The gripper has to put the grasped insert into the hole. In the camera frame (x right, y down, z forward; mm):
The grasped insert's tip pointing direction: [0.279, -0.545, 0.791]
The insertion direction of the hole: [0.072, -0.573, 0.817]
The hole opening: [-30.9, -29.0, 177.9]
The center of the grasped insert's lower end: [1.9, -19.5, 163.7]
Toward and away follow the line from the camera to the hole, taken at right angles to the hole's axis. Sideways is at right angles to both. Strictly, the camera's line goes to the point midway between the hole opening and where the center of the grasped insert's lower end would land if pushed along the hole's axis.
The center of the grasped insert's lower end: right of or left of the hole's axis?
Right
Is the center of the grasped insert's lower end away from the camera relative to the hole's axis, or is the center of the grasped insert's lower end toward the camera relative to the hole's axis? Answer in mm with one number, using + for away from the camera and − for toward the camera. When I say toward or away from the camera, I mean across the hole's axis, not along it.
-10.9
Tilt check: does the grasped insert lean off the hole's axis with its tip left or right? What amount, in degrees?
Right, 12°
